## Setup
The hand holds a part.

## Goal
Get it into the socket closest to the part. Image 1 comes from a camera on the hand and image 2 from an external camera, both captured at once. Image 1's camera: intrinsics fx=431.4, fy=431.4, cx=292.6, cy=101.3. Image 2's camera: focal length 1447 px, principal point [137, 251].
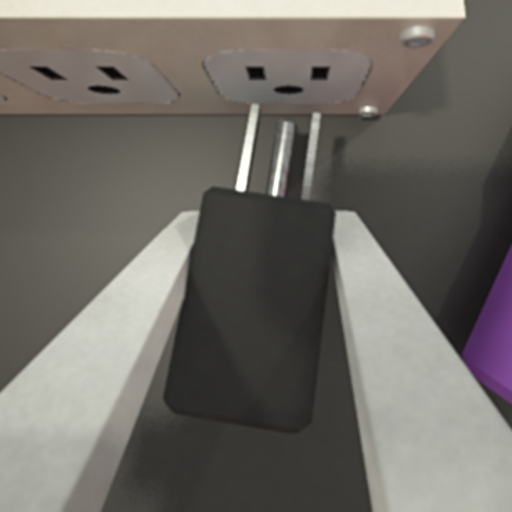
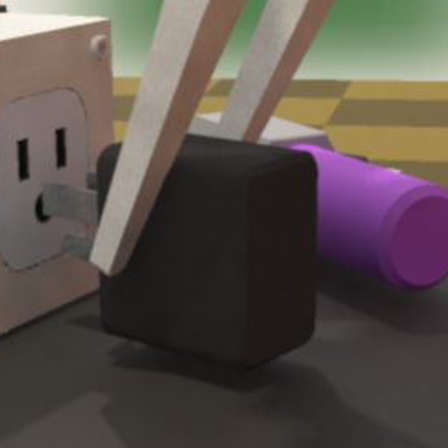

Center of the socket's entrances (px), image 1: [288, 81]
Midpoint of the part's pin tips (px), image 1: [287, 116]
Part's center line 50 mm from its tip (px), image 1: [248, 366]
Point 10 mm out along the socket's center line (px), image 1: [288, 128]
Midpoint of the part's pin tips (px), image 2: [67, 216]
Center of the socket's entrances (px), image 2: [43, 178]
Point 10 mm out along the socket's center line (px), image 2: [84, 183]
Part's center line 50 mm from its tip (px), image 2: [269, 259]
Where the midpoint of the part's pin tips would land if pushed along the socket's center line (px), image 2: [43, 213]
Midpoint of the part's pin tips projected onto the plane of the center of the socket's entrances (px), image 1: [287, 91]
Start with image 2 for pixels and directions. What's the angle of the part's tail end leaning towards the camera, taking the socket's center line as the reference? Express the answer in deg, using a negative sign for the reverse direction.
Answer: 8
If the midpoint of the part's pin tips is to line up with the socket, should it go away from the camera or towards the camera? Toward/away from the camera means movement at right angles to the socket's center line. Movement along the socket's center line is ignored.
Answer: Towards
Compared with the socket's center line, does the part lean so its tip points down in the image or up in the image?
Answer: Up
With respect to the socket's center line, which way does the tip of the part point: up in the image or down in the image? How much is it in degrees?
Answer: Up, 3 degrees
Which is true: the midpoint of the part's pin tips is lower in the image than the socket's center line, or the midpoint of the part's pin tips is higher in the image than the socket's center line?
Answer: Lower
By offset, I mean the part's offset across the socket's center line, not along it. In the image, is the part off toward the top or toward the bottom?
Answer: Bottom
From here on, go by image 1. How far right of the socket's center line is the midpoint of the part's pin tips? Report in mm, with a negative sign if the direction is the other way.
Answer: -0.3
